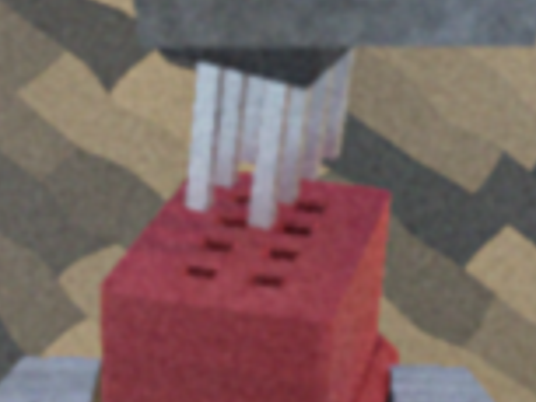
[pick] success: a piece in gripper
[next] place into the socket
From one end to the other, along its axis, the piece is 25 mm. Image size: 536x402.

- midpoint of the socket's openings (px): (256, 235)
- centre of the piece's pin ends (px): (266, 178)
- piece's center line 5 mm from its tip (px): (277, 89)
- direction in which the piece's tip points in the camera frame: [-0.12, 0.78, 0.62]
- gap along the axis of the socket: 2.0 mm
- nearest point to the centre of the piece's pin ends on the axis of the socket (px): (258, 199)
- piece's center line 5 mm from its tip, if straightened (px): (270, 86)
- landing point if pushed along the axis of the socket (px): (265, 214)
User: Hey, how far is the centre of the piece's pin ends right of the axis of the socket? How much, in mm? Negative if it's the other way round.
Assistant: 0.4
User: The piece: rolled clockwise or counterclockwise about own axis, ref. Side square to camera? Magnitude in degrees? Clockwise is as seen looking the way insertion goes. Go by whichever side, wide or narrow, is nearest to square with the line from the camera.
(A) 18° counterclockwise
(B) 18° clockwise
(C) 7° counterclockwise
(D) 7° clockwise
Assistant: B
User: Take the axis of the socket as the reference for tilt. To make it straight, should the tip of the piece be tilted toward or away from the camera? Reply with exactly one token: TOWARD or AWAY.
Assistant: TOWARD
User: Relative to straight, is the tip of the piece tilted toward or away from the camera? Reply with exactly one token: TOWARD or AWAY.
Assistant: AWAY
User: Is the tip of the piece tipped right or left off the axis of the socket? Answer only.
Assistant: left
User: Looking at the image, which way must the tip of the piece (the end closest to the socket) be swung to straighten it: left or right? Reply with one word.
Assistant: right
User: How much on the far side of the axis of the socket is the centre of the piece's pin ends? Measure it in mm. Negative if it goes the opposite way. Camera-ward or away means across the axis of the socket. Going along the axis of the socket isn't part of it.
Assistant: 3.2
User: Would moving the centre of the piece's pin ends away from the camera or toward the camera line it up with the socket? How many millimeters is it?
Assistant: toward, 3.2 mm
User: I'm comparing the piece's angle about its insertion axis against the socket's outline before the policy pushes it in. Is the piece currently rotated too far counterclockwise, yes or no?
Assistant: No.
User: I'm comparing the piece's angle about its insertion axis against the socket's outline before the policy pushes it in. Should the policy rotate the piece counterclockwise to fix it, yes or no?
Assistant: Yes.
